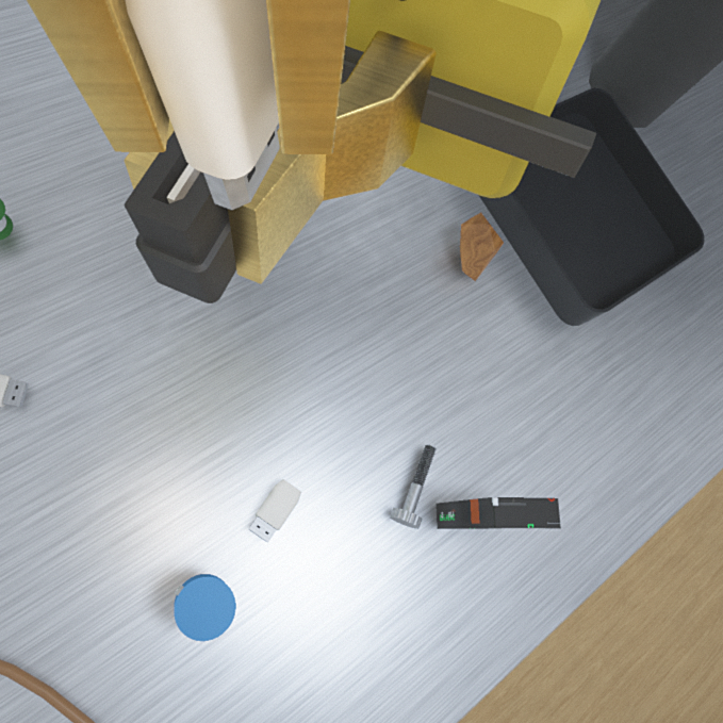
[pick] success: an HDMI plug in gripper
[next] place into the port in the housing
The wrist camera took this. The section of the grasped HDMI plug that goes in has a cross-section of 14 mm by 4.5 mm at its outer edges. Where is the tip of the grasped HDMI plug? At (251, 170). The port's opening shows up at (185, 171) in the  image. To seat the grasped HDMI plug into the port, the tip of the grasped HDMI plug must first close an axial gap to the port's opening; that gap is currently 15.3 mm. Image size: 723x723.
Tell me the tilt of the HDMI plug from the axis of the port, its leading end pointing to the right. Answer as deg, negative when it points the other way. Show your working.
Leading end at (251, 170)
20 mm back along its center line: (222, 50)
If it were straight, that would be at (227, 45)
The difference has a component of 6.9 px to the left
At about 9.14 px/mm, that's 6.9 / 9.14 = 0.8 mm
Its rear end leans asin(0.8 / 20) = 2° that way, so its leading end points to the right
So: 2
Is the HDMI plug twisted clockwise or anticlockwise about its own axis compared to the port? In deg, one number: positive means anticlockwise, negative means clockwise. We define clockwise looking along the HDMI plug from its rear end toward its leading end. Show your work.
Across its leading end, its midline runs from (237, 165) to (265, 175)
Matched to the port, that would run from (237, 165) to (265, 176)
So it's rolled about 1° anticlockwise
So: 1
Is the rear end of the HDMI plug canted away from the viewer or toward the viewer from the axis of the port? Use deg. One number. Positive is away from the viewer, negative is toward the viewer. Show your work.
If it were straight, the HDMI plug would be seen about 40° from end-on
It's seen about 39° from end-on
Its rear end leans 40 - 39 = 1° toward the viewer, so its leading end points away from the viewer
So: -1
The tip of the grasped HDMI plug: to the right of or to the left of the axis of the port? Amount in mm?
10.0 mm right
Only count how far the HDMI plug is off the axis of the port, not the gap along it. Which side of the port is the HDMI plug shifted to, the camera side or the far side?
The camera side, 15.9 mm.
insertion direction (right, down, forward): [-0.02, 0.33, 0.95]
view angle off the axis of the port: 41°
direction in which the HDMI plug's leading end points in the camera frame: [0.01, 0.29, 0.96]
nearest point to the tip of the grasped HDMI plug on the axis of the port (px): (160, 101)
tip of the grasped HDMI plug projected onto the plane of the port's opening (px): (263, 233)
